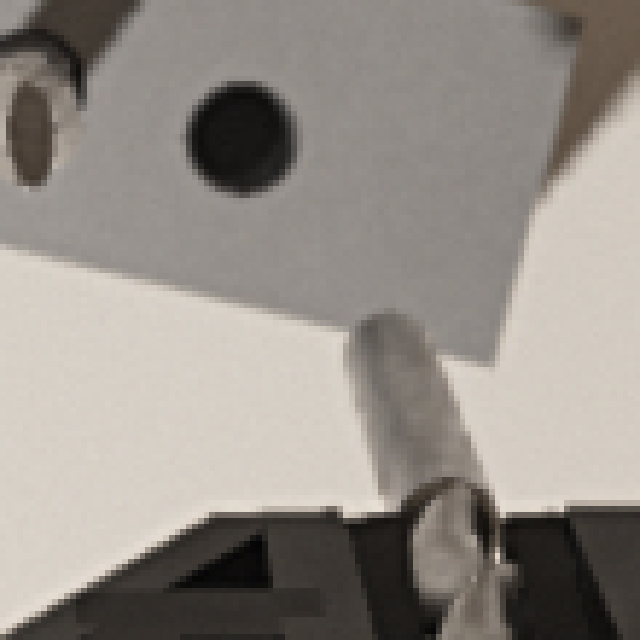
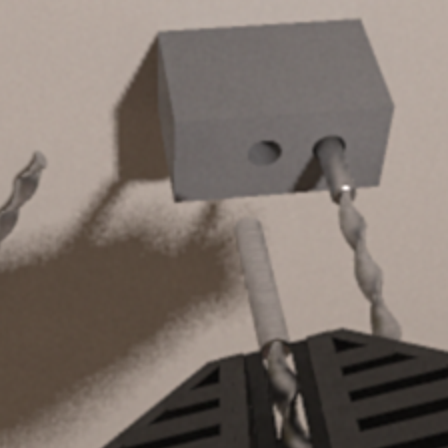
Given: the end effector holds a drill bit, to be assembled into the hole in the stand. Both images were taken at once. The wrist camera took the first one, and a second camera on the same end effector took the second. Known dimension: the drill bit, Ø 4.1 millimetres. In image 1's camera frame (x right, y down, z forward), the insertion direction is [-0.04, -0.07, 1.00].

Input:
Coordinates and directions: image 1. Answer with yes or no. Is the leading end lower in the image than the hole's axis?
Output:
Yes
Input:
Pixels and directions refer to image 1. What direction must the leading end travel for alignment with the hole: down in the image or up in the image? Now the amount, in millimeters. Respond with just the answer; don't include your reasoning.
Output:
Up, 8 mm
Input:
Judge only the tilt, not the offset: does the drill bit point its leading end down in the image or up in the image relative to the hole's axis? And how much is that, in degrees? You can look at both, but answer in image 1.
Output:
Up, 8 degrees
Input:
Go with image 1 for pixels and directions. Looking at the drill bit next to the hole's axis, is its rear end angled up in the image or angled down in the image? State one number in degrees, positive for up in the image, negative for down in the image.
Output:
-8
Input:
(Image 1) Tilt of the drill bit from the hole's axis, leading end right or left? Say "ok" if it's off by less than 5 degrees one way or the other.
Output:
ok
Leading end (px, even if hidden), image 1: (388,355)
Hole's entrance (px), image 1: (242,138)
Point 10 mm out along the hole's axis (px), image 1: (254,151)
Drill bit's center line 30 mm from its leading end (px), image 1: (461,571)
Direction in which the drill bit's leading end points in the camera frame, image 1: [-0.03, -0.21, 0.98]
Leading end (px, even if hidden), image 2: (247,227)
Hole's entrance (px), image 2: (264,153)
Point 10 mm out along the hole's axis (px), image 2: (276,196)
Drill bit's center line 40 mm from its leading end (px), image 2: (296,439)
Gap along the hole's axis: 22 mm
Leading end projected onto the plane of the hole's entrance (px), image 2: (224,125)
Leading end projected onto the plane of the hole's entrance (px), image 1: (346,304)
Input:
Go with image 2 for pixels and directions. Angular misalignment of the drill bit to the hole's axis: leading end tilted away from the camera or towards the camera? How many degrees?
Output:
Away, 8 degrees
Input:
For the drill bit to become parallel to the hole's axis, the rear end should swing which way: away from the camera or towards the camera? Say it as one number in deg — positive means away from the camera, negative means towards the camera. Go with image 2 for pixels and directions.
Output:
+8
